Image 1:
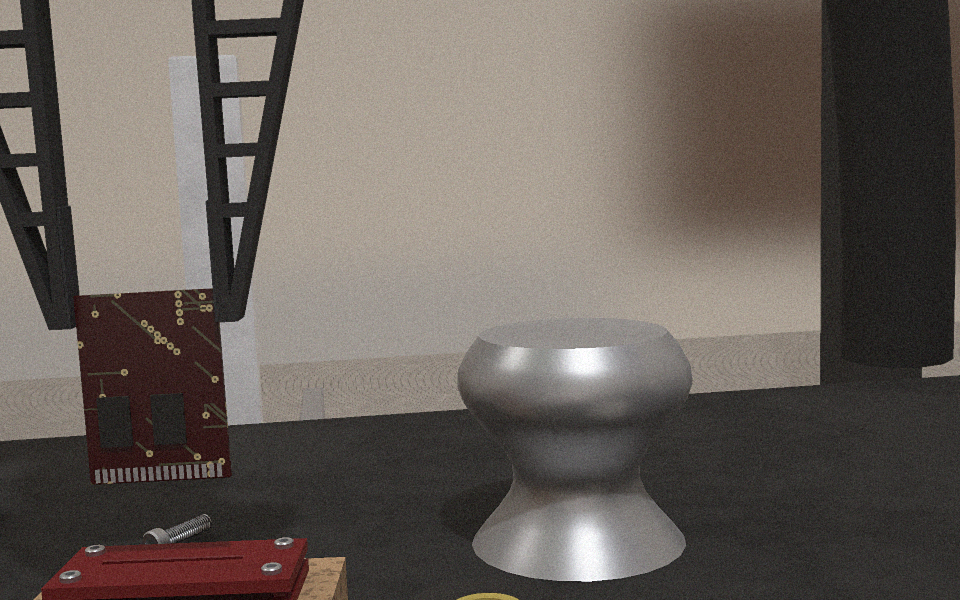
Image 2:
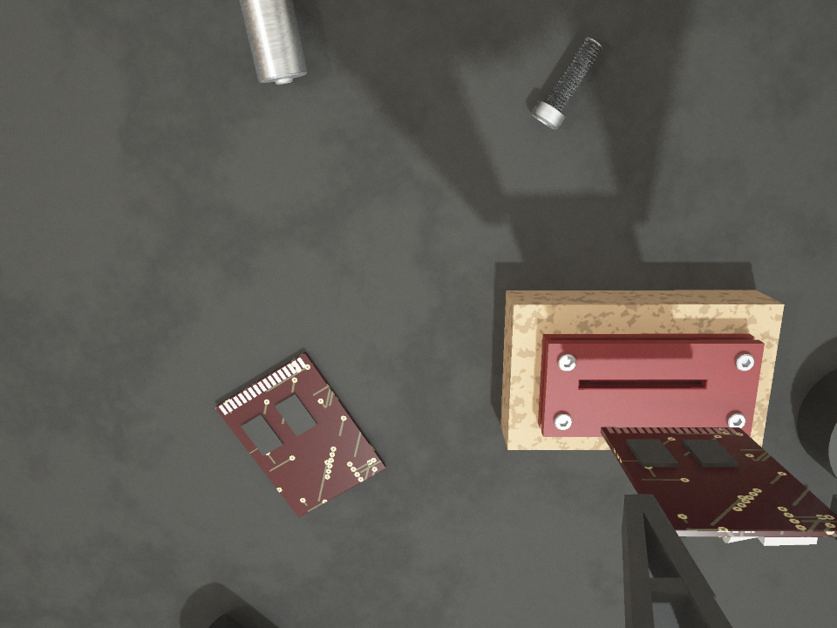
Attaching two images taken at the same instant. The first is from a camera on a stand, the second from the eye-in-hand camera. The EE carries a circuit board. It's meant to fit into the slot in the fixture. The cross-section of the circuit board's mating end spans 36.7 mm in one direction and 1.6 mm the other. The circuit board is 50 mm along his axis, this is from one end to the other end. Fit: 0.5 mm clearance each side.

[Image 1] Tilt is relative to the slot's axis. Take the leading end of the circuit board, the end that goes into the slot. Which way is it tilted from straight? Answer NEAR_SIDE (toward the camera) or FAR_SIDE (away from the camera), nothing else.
NEAR_SIDE
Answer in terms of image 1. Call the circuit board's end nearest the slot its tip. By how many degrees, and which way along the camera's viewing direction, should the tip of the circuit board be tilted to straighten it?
2° away from the camera
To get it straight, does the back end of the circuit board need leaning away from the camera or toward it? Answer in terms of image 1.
Toward the camera
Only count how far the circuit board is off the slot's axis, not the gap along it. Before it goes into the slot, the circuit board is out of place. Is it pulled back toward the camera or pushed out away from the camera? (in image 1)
Pulled back
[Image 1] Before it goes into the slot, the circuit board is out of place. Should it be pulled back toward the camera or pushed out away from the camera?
Pushed out
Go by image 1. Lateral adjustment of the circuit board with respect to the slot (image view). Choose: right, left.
Right
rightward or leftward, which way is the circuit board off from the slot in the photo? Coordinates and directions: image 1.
leftward
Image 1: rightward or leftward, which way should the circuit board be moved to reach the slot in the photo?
rightward
